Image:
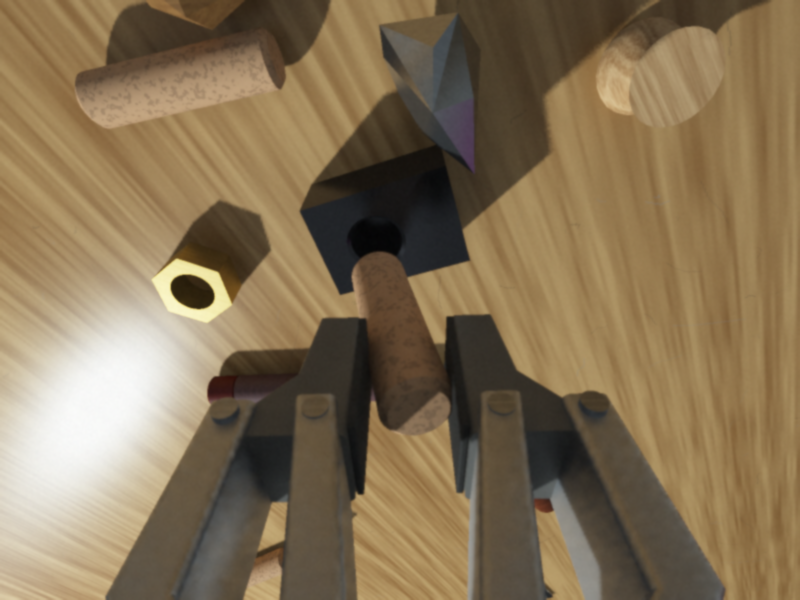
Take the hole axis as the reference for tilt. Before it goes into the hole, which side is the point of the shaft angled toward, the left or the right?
It's angled toward the left.

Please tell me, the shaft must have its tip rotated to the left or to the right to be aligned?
To the right.

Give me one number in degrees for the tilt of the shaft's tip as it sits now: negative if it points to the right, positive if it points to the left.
+10°

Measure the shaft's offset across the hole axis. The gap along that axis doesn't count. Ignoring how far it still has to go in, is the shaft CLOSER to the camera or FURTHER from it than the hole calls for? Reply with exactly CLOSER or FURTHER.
FURTHER

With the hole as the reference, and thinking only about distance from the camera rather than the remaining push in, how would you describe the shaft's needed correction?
Closer to the camera

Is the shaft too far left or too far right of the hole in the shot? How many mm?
Right, 1.1 mm

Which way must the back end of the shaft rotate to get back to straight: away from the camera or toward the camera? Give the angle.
Away from the camera, 5°

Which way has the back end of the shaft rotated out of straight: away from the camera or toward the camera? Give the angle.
Toward the camera, 5°
